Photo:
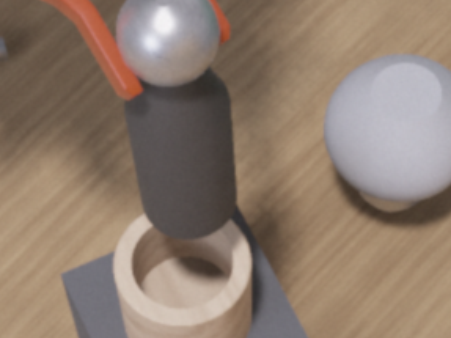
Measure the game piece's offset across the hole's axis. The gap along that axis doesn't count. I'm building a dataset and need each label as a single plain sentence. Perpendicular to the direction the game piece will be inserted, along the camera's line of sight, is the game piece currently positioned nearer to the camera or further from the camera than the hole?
It is positioned further from the camera.

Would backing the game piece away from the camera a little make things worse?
Yes

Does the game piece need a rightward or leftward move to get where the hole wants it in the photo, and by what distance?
Leftward, 3 mm

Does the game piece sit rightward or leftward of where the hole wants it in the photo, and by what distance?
Rightward, 3 mm
